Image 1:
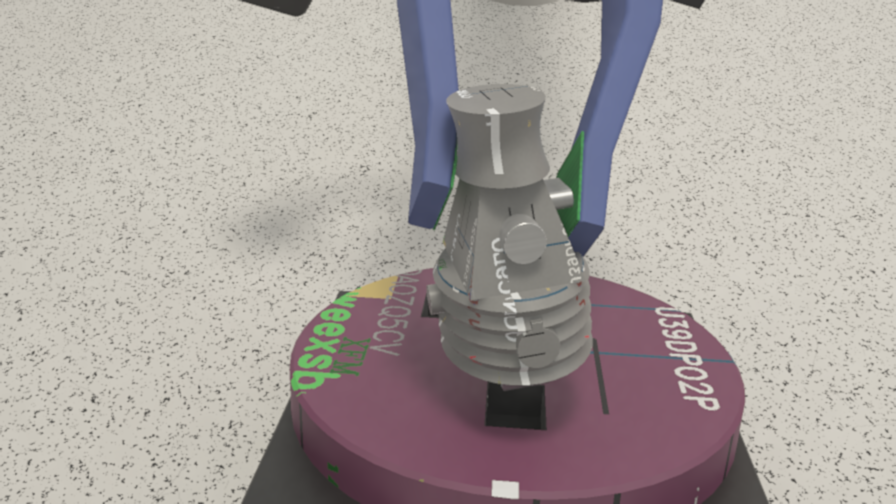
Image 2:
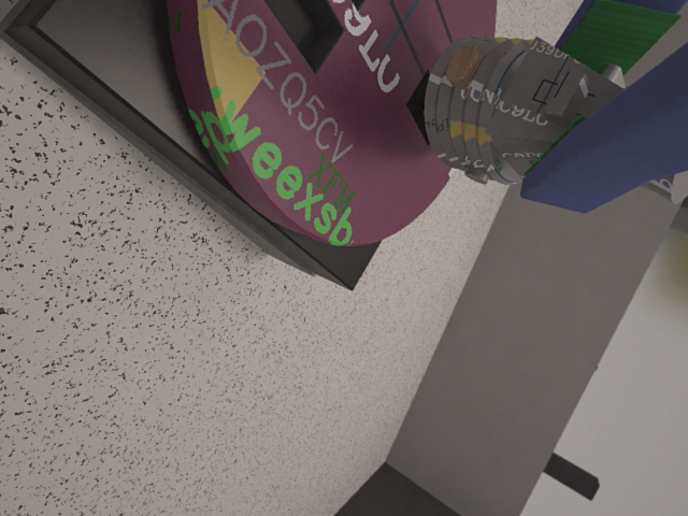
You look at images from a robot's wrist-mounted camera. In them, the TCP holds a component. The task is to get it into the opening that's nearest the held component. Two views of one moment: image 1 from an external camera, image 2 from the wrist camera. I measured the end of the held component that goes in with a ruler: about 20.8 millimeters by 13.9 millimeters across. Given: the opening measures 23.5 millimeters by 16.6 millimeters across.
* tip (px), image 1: x=517, y=369
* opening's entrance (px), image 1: x=515, y=404
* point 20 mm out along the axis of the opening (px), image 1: x=520, y=344
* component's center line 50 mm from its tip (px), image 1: x=504, y=208
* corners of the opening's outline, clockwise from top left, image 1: x=488, y=381, x=543, y=385, x=545, y=429, x=485, y=425
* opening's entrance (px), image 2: x=427, y=109
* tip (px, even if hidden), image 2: x=444, y=103
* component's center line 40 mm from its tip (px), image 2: x=545, y=123
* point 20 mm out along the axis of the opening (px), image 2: x=473, y=112
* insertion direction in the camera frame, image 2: [-0.71, -0.29, 0.64]
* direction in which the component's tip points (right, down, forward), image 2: [-0.63, -0.40, 0.66]
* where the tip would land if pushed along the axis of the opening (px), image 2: x=424, y=101
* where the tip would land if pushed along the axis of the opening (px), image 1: x=515, y=397
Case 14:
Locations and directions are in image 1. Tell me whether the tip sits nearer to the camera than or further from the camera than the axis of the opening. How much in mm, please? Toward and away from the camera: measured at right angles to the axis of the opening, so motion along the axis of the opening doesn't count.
further, 4 mm
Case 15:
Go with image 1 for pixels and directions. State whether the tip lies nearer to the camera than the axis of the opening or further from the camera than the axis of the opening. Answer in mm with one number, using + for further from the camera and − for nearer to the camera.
4
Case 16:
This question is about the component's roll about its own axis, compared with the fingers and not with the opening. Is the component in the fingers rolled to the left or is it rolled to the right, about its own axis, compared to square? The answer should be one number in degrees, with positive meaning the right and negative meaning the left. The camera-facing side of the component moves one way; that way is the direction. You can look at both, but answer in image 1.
8
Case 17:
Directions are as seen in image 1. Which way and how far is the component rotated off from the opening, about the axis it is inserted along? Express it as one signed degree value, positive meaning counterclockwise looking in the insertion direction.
+15°
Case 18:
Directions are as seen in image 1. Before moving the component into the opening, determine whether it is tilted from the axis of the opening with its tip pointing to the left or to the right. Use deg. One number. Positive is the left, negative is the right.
-8
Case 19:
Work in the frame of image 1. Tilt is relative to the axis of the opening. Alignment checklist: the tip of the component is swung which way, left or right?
right
